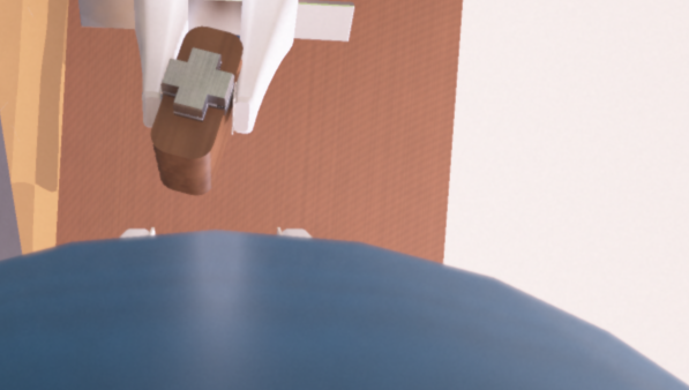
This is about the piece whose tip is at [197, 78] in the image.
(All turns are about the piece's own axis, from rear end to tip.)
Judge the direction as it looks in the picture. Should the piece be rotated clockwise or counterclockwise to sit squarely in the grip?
counterclockwise
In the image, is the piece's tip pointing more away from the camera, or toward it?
toward
